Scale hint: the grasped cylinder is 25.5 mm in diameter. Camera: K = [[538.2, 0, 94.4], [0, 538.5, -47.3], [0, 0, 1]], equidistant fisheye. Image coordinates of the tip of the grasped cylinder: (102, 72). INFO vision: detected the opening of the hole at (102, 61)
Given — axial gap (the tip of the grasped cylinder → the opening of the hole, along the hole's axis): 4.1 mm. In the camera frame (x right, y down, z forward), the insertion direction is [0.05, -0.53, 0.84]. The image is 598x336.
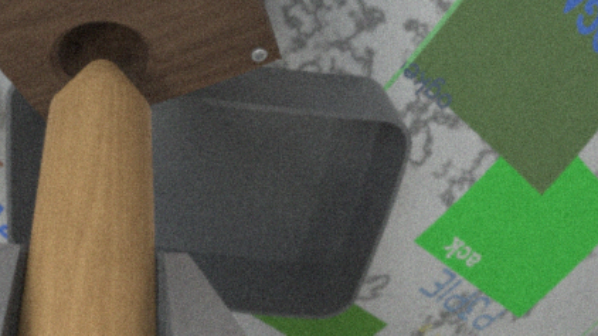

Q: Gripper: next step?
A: It's lined up and straight, so slide it straight in.
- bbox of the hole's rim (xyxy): [56, 26, 149, 93]
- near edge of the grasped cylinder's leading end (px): (102, 59)
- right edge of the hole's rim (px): (149, 64)
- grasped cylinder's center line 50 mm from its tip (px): (93, 237)
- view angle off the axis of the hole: 44 deg
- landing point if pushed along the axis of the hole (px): (102, 61)
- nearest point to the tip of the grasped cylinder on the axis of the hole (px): (102, 72)
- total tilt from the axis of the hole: 0 deg
